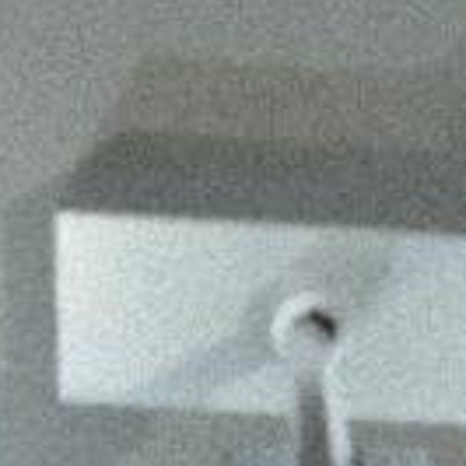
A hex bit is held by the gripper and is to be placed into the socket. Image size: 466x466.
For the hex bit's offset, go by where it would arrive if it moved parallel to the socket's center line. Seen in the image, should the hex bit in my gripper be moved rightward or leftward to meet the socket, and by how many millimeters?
Rightward, 1.1 mm

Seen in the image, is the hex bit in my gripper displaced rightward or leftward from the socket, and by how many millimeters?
Leftward, 1.1 mm

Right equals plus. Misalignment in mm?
-1.1 mm

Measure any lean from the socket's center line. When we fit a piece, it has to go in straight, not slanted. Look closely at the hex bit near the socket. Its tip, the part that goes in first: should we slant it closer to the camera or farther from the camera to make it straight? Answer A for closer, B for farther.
A

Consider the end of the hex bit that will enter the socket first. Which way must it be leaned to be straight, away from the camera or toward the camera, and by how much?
Toward the camera, 2.5°

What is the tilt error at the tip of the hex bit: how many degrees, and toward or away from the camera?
2.5° away from the camera

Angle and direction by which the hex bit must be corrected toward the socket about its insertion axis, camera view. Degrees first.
12.7° counterclockwise

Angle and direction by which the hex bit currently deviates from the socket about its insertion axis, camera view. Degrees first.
12.7° clockwise

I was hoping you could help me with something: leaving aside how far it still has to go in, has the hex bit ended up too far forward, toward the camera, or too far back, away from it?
back

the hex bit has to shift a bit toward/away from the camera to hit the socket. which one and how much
toward, 1.4 mm
